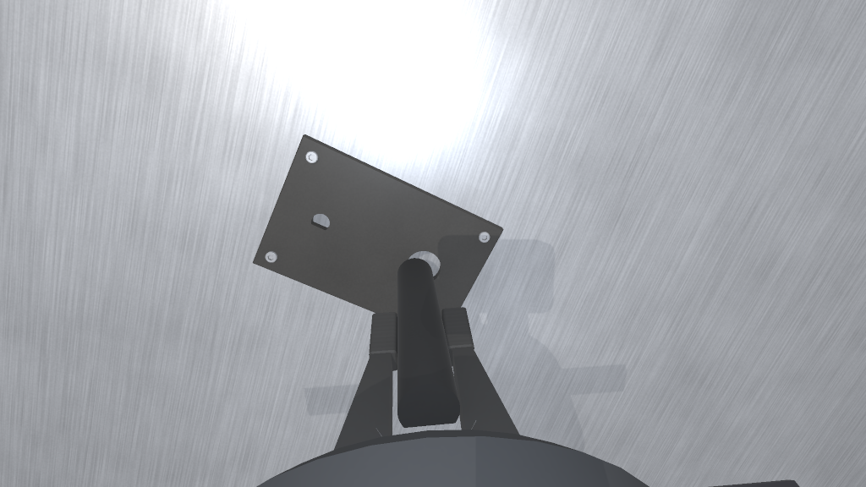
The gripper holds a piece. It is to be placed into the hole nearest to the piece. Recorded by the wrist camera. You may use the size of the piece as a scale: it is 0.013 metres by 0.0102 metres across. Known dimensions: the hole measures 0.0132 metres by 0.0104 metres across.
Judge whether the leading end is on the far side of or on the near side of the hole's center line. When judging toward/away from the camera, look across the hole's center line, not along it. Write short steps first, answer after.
Leading end at [414, 274], hole at [423, 267]
Gap along the axis ≈ 3.8 mm
Pushed straight in, it lands at [414, 270]
Its miss has a component of 2.5 px to the far side
Scale that way ≈ 2.48 px/mm
Offset = 2.5 / 2.48 = 1.0 mm
Answer: Far side

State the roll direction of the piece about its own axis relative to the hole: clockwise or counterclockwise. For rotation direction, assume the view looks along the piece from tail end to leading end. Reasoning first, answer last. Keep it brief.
Across its leading end, its midline runs from [397, 275] to [432, 273]
Matched to the hole, that would run from [399, 267] to [430, 281]
So it's rolled about 29° counterclockwise
Answer: Counterclockwise

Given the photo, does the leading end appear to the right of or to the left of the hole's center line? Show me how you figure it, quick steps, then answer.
Leading end at [414, 274], hole at [423, 267]
Gap along the axis ≈ 3.8 mm
Pushed straight in, it lands at [414, 270]
Its miss has a component of 8.9 px left
Scale that way ≈ 2.65 px/mm
Offset = 8.9 / 2.65 = 3.4 mm
Answer: Left

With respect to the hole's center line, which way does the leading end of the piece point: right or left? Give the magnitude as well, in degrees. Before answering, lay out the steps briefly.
Leading end at [414, 274]
50 mm back along its center line: [422, 345]
If it were straight, that would be at [418, 345]
The difference has a component of 3.6 px right
At about 3.83 px/mm, that's 3.6 / 3.83 = 0.9 mm
Its tail end leans asin(0.9 / 50) = 1° that way, so its leading end points left
Answer: 1° left

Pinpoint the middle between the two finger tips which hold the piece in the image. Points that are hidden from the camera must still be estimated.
[419, 319]

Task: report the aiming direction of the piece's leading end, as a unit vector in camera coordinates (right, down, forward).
[-0.08, -0.30, 0.95]

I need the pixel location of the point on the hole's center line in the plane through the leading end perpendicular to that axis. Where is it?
[423, 271]

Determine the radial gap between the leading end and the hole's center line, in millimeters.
3.5
